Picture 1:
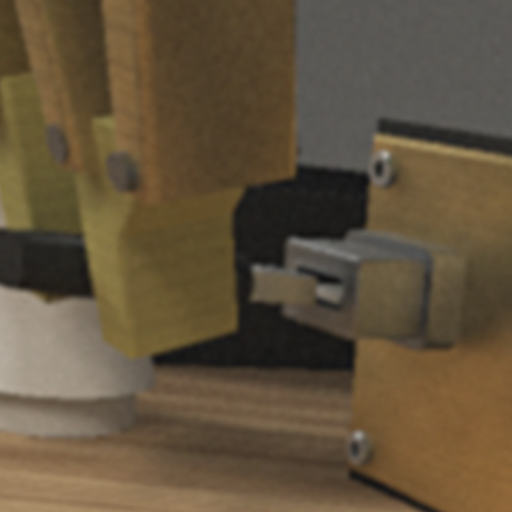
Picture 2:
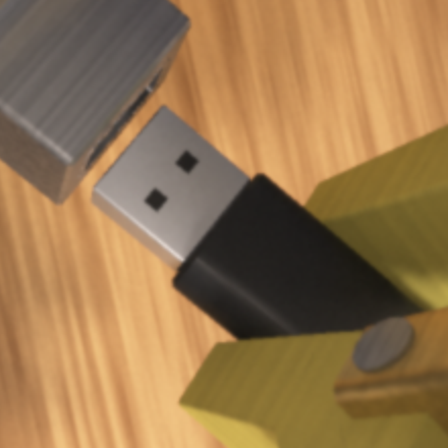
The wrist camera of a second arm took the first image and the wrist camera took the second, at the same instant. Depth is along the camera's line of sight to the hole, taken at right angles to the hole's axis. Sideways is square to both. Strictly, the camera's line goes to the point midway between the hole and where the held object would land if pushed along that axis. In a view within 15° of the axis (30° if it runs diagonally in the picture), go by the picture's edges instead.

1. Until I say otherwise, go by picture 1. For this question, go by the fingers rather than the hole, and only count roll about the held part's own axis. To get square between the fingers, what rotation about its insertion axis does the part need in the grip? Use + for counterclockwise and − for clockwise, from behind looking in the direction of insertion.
-9°
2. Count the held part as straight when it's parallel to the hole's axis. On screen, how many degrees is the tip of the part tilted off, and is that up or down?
4°, down
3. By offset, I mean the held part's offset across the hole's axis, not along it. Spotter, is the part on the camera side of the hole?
No
